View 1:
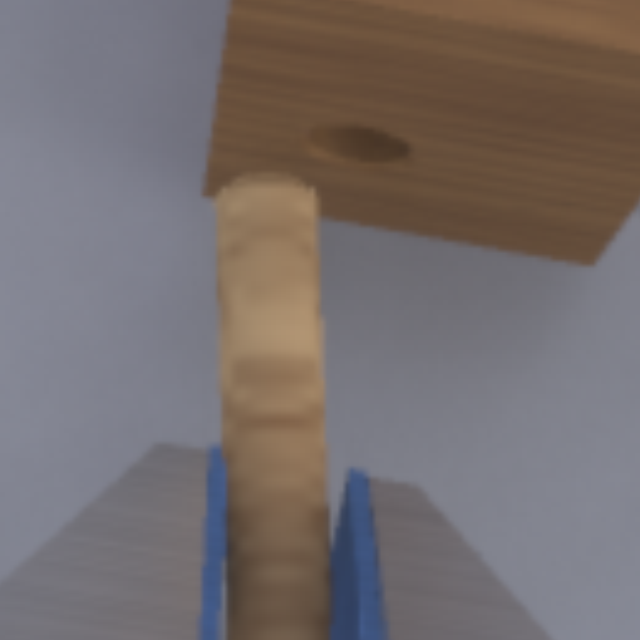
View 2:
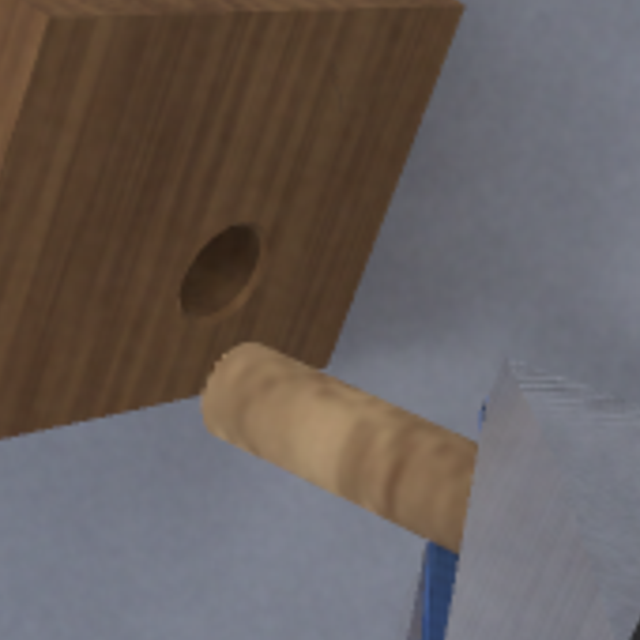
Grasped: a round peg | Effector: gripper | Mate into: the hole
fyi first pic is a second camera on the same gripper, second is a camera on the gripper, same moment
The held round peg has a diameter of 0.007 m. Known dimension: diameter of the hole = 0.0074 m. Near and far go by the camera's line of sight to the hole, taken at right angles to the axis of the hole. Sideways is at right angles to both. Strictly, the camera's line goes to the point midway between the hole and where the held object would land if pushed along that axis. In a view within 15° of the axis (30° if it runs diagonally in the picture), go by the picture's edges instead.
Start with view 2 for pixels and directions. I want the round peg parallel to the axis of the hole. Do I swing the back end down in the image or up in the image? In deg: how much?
10° down

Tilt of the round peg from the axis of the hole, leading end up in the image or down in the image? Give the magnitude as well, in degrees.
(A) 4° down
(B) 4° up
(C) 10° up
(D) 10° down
D

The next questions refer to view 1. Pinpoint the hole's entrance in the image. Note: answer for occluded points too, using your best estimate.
(357, 148)

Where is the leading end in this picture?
(265, 183)

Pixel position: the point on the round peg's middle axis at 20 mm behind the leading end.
(274, 470)

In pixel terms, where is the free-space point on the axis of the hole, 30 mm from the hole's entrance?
(289, 567)

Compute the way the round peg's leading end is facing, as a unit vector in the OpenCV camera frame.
[-0.03, -0.96, 0.27]

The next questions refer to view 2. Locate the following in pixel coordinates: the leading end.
(225, 384)

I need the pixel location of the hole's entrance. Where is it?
(225, 274)

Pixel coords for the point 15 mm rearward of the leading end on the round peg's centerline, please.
(395, 464)

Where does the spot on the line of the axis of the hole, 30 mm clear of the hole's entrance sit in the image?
(545, 515)

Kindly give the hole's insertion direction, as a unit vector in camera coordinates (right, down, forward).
[-0.73, -0.50, 0.47]

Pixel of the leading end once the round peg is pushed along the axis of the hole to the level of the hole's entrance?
(183, 351)

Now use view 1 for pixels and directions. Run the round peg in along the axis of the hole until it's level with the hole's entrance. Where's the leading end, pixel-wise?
(275, 125)
